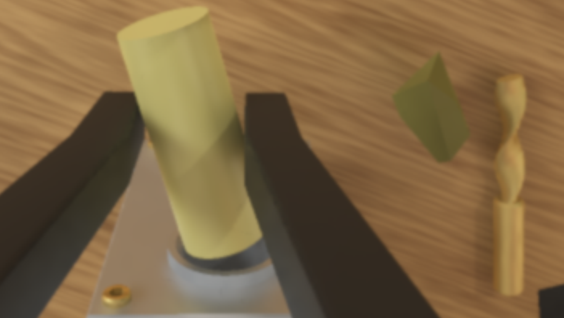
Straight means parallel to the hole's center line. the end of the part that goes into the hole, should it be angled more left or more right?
left
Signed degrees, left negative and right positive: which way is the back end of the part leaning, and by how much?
-15°
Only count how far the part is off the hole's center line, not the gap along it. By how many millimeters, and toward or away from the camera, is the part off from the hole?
4.6 mm toward the camera.
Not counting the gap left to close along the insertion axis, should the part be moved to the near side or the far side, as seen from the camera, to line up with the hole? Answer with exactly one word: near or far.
far
